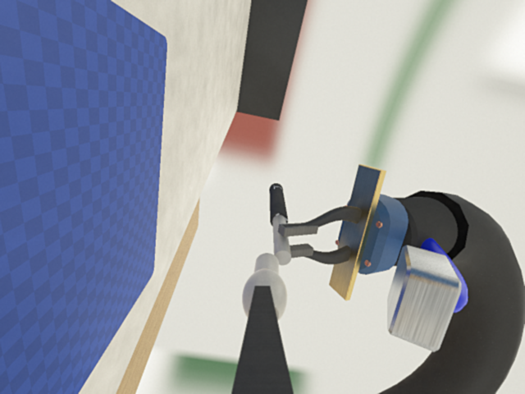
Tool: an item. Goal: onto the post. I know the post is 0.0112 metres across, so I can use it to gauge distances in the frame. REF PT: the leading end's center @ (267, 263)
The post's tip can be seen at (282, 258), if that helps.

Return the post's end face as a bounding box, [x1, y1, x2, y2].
[274, 250, 291, 265]
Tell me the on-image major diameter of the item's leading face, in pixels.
24
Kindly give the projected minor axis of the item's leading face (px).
21
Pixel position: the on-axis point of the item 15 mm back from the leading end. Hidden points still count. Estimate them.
(266, 276)
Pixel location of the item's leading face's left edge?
(255, 263)
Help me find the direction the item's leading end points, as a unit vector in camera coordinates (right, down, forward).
[0.05, -0.25, 0.97]
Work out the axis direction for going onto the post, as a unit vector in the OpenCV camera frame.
[0.02, -0.35, 0.94]
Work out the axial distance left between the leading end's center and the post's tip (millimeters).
0.9
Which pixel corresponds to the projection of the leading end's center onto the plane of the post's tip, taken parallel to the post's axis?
(267, 262)
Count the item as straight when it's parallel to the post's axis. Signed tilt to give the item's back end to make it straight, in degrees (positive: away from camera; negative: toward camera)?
+6°
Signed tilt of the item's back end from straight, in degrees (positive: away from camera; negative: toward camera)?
-6°
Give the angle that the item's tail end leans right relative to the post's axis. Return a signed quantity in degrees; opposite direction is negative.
-2
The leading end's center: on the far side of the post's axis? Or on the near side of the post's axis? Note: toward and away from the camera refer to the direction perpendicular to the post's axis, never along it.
Far side
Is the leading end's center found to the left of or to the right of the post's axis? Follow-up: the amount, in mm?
10.1 mm left
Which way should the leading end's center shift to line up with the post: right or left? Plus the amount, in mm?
10.1 mm right
